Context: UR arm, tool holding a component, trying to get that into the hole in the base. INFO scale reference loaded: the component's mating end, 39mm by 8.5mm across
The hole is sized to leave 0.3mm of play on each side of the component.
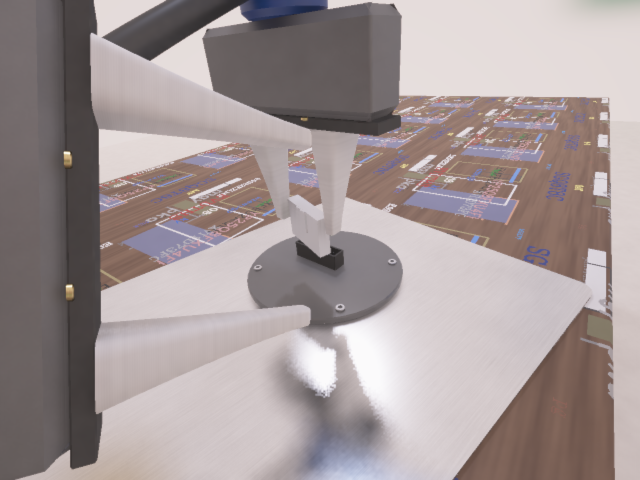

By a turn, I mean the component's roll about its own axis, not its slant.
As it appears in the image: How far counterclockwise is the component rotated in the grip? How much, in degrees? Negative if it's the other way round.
-17

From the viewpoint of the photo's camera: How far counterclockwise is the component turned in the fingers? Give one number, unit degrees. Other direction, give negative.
-17

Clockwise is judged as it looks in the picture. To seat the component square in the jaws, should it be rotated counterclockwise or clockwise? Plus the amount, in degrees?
17° counterclockwise
